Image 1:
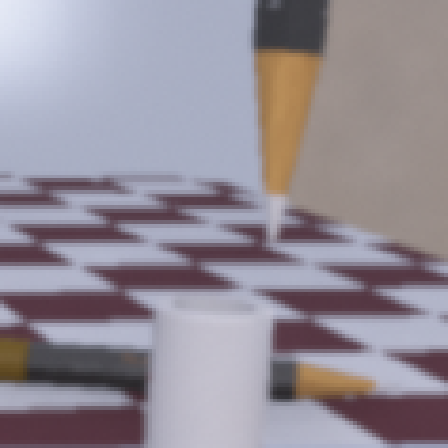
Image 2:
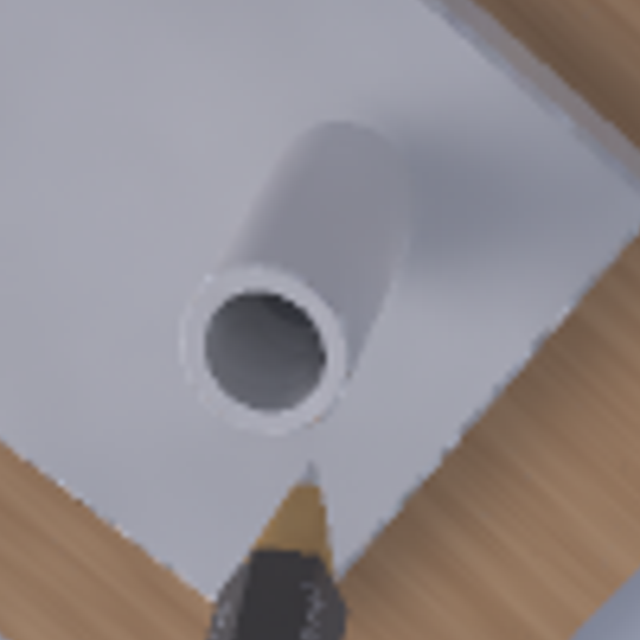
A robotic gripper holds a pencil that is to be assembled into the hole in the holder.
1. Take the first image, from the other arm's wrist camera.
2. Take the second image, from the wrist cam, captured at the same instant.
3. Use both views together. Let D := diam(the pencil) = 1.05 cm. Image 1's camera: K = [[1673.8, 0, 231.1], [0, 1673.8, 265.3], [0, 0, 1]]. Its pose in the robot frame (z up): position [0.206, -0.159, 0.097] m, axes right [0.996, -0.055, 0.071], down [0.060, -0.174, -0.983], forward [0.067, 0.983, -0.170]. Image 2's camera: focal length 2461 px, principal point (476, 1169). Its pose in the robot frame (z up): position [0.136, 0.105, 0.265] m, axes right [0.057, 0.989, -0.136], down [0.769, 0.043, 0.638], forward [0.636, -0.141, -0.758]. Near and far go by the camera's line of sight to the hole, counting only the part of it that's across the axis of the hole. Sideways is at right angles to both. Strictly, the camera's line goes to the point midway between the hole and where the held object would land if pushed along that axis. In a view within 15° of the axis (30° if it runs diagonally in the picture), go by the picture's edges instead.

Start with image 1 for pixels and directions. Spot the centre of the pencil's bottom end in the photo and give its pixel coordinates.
(271, 240)

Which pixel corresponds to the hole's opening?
(214, 304)

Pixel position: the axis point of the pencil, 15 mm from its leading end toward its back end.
(281, 126)

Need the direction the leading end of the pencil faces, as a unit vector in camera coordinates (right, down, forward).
[-0.09, 0.99, 0.08]

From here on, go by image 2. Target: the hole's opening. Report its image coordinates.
(264, 352)

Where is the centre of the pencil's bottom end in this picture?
(312, 467)

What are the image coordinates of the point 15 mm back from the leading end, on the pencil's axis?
(295, 547)

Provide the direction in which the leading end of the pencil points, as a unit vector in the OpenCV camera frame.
[0.04, -0.66, 0.75]

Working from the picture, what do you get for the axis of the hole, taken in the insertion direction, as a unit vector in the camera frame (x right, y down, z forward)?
[0.14, -0.64, 0.76]

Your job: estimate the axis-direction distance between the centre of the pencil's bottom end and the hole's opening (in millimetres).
8.0

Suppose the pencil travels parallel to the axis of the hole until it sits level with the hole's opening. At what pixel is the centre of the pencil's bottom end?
(328, 430)

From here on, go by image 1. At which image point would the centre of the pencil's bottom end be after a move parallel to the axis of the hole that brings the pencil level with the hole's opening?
(267, 300)

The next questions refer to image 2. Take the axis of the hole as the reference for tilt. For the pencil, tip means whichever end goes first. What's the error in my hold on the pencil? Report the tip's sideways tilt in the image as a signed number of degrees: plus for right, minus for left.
-5°

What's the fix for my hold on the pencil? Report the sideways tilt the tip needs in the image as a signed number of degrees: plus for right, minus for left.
5°

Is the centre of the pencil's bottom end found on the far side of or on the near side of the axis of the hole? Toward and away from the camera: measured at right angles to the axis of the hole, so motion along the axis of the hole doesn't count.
far side

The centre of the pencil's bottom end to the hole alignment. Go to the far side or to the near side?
near side

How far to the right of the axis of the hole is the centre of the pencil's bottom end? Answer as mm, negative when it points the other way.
8.0

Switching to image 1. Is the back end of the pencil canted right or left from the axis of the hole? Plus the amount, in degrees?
1° right
